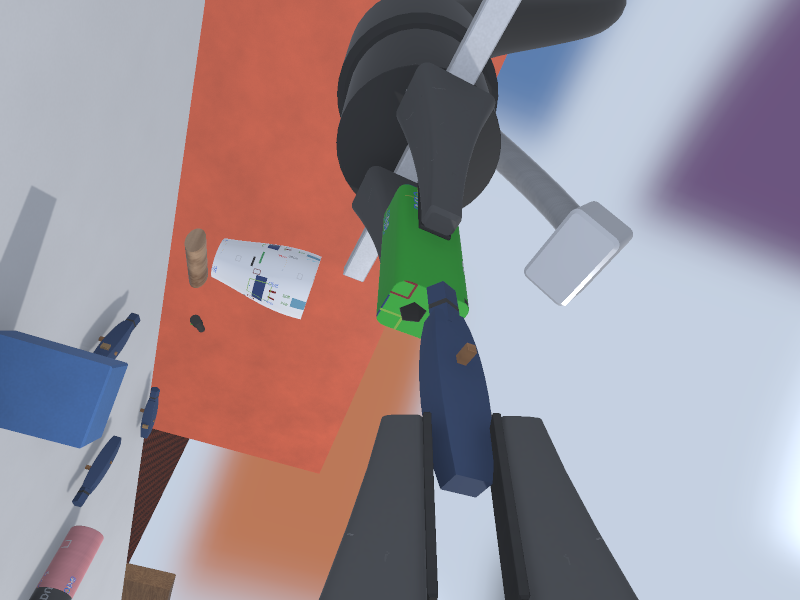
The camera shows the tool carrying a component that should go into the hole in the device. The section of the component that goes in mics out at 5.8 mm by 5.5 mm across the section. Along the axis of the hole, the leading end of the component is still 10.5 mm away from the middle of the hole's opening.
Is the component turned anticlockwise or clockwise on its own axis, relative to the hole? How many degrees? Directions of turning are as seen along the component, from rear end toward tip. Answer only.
1 degree clockwise

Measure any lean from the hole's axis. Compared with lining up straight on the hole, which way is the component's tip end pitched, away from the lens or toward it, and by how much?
Toward the lens, 2°

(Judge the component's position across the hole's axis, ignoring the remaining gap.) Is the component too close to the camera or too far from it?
Too close

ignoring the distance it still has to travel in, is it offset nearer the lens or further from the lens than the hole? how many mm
nearer the lens, 14.7 mm

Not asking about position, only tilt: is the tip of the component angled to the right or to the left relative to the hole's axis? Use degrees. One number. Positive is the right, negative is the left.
-3

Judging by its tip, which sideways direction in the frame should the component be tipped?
Right
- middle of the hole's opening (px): [412, 312]
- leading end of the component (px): [439, 292]
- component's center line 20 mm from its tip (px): [450, 370]
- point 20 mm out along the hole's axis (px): [412, 378]
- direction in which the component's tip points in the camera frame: [-0.03, -0.67, 0.74]
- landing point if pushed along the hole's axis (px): [437, 260]
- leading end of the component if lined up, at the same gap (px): [412, 345]
